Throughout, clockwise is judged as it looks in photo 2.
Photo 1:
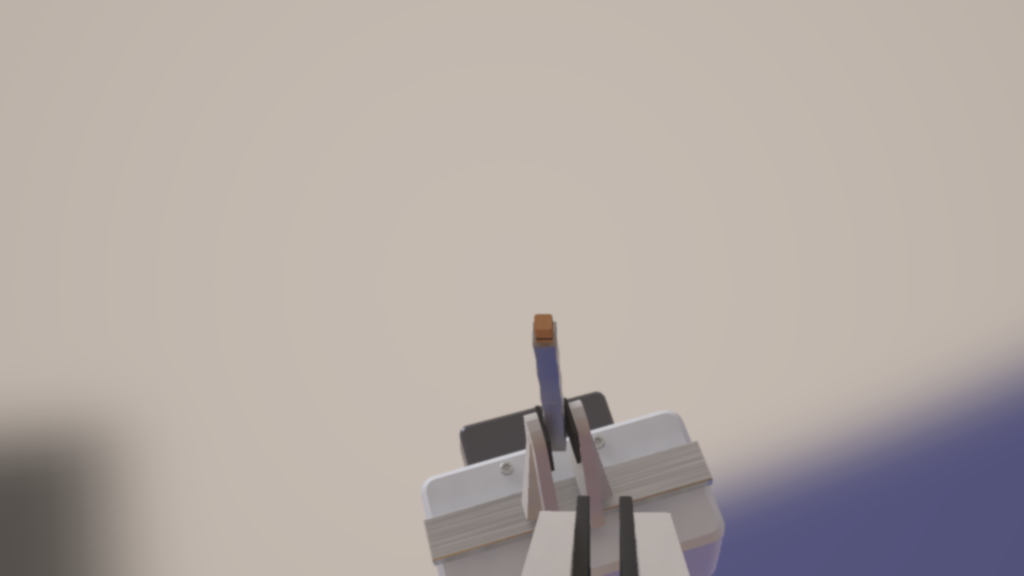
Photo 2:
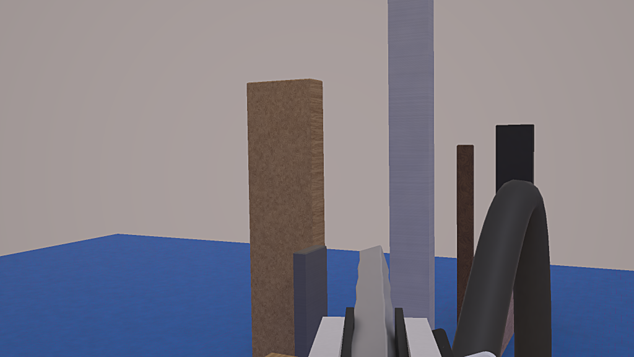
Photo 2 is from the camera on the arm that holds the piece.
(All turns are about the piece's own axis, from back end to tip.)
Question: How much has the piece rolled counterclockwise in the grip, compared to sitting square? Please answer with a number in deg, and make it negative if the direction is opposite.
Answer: 16.6
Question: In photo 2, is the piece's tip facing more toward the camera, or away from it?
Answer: Away
